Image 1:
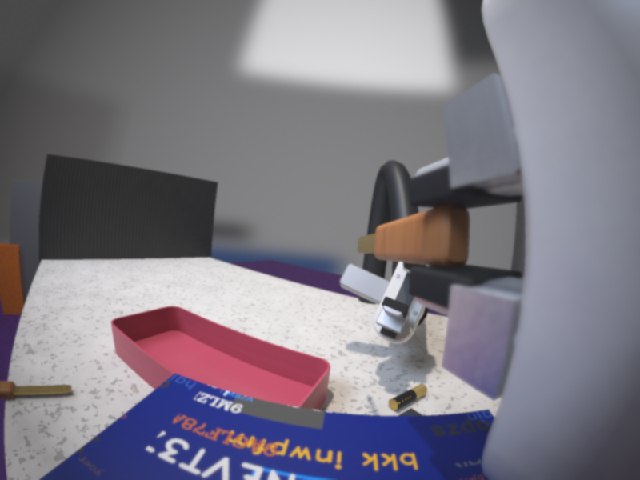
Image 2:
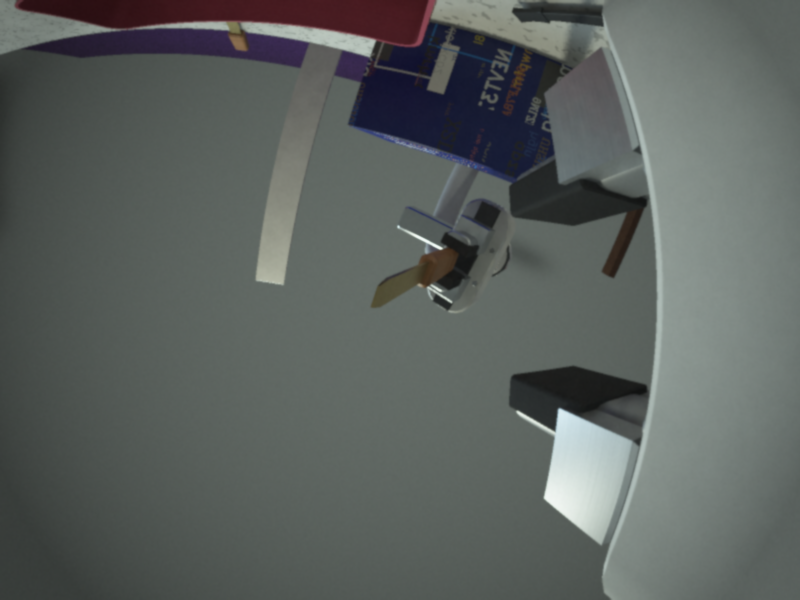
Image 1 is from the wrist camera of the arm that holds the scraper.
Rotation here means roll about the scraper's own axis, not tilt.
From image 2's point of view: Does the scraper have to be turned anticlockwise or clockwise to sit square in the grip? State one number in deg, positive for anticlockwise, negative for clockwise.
-5.5
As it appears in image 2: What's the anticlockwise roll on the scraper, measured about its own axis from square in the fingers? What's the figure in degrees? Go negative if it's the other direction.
5.5
